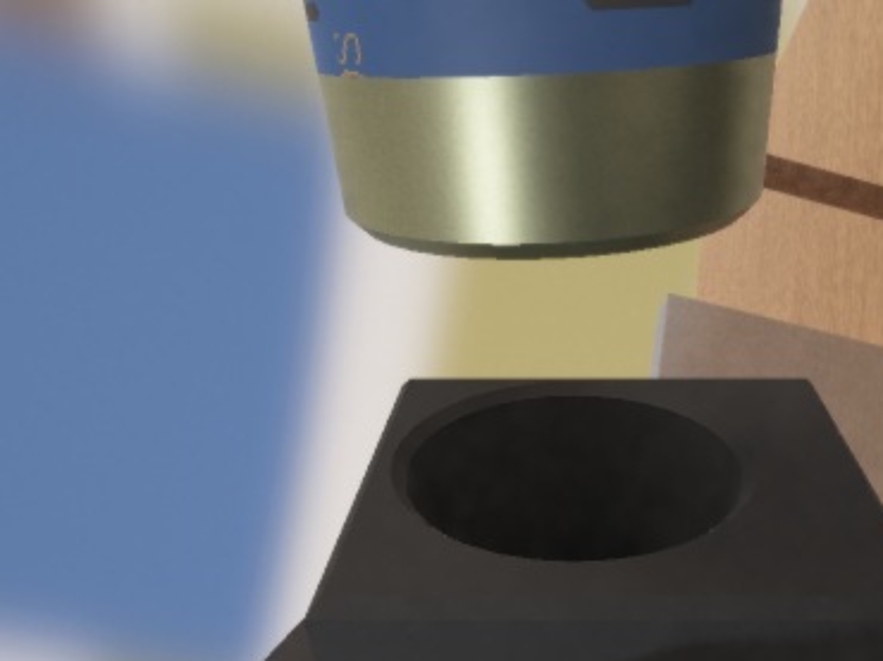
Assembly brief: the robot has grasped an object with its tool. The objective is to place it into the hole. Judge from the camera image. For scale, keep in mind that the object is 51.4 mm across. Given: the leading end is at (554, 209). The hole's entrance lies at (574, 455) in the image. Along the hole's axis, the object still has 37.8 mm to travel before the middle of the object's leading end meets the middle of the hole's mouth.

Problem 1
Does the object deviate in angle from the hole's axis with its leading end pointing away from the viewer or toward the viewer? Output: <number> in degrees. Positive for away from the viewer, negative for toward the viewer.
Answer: -1
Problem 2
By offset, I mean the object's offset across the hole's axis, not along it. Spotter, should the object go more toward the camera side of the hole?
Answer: No
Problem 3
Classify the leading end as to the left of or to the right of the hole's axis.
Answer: left
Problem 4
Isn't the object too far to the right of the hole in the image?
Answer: No
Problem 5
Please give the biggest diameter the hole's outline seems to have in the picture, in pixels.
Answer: 341 px
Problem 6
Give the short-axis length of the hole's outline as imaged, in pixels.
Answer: 166 px
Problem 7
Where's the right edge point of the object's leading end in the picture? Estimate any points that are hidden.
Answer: (740, 201)
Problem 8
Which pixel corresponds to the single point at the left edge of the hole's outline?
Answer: (405, 455)
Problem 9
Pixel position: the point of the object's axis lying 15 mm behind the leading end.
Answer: (547, 67)
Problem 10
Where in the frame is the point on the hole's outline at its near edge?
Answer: (576, 552)
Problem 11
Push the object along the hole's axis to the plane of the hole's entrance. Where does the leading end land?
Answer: (557, 471)
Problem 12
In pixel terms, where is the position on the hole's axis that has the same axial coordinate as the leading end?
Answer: (574, 200)
